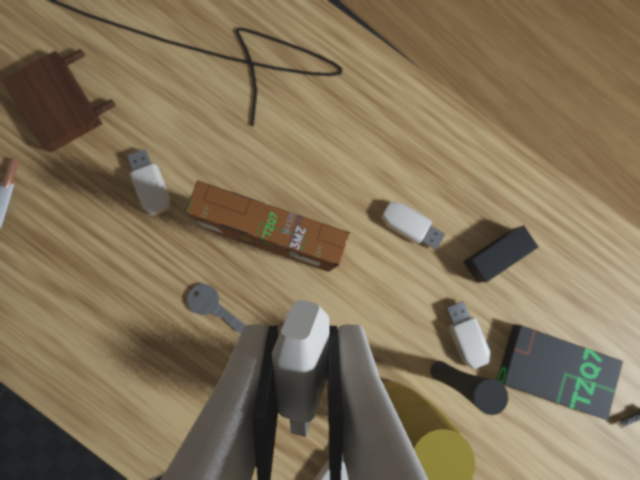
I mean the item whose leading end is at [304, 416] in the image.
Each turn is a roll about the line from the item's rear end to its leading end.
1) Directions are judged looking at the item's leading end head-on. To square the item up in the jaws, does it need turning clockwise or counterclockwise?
clockwise
